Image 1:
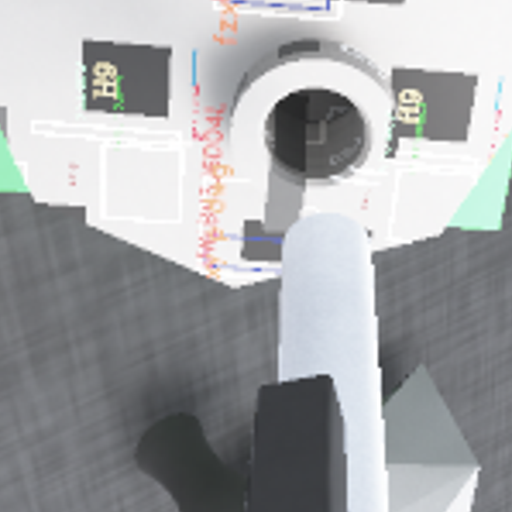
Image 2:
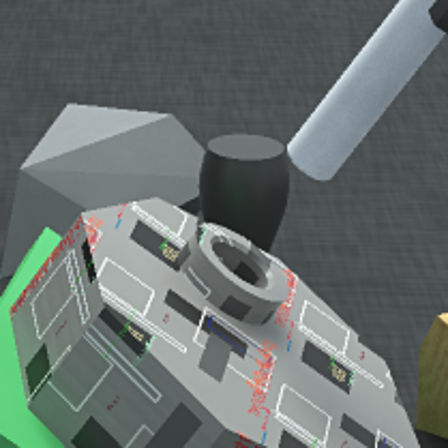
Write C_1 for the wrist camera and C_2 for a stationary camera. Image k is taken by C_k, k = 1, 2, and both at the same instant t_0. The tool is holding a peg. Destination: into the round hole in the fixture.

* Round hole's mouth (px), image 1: (314, 137)
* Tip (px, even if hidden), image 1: (326, 246)
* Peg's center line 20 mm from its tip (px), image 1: (327, 319)
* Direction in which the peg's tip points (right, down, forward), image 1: [-0.01, -0.57, 0.82]
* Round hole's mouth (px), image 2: (242, 262)
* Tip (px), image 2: (306, 165)
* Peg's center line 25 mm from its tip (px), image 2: (363, 92)
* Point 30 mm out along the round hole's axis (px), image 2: (308, 178)
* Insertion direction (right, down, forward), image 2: [-0.57, 0.73, 0.37]
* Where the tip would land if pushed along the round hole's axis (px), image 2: (237, 253)
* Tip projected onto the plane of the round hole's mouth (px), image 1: (324, 154)

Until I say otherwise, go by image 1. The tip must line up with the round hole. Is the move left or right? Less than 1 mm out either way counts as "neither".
Left

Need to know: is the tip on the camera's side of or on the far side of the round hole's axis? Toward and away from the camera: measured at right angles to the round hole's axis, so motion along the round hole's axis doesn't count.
Far side

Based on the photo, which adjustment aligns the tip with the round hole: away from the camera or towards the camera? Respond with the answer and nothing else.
Towards
